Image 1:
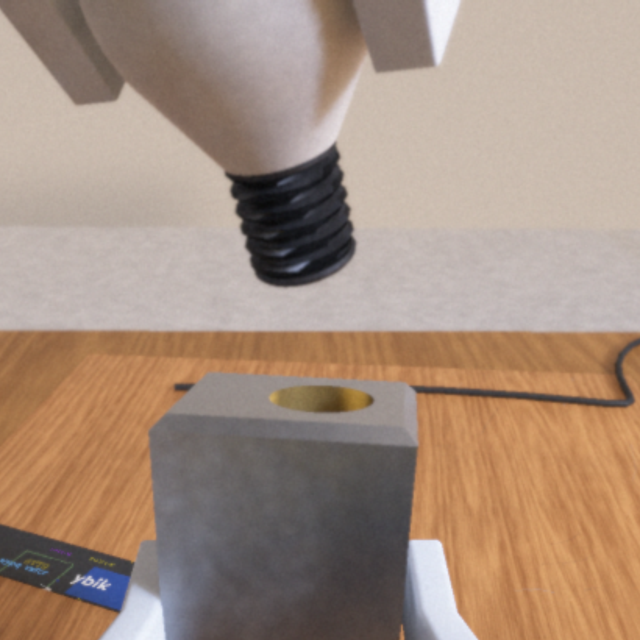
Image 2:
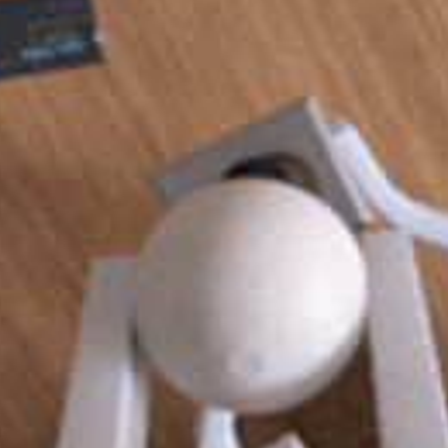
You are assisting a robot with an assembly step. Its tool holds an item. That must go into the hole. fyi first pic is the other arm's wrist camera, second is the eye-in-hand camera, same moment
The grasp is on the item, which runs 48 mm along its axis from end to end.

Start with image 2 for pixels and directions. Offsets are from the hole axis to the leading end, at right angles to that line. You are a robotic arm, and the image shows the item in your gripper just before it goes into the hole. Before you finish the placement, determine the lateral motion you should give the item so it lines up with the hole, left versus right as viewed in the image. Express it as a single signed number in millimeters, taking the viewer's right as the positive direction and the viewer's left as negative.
+3 mm
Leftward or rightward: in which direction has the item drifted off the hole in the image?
Leftward
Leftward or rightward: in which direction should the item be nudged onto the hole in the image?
Rightward
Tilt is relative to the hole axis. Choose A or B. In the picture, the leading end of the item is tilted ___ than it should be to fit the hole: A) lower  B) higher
B
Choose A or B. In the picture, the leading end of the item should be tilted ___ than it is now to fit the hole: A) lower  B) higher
A
